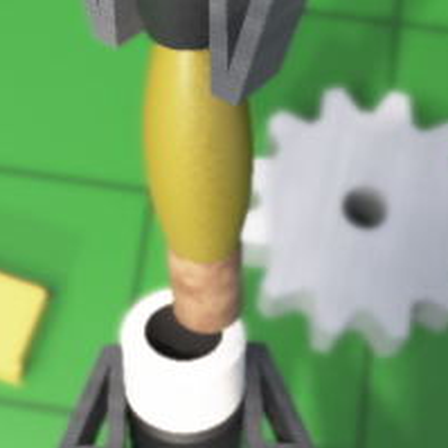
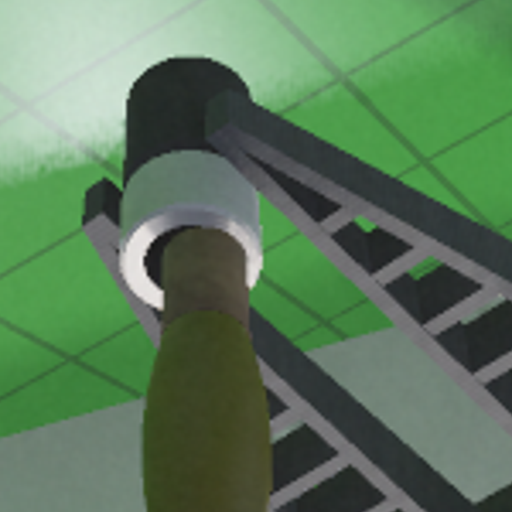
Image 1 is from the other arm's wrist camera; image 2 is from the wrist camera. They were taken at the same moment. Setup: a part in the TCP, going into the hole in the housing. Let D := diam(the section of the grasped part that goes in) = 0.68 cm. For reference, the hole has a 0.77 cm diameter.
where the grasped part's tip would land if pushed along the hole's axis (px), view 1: (208, 322)
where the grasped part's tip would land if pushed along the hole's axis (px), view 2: (204, 239)
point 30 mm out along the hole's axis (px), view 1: (179, 76)
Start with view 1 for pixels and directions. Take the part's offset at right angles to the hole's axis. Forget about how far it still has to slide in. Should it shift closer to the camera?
Yes
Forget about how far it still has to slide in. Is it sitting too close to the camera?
No
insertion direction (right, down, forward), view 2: [0.03, -0.56, 0.83]
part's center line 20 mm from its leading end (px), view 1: (199, 149)
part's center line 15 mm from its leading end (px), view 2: (206, 393)
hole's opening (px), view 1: (183, 330)
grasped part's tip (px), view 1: (208, 306)
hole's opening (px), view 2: (190, 262)
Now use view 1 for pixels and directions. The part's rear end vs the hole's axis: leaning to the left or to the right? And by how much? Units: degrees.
left, 2°
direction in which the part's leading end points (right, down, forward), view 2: [0.04, -0.60, 0.80]
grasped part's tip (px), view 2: (204, 257)
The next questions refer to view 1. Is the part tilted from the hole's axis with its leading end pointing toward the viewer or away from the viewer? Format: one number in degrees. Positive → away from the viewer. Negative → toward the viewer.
2
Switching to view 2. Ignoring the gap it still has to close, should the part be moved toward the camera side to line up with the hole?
No
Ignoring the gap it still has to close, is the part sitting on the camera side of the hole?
Yes
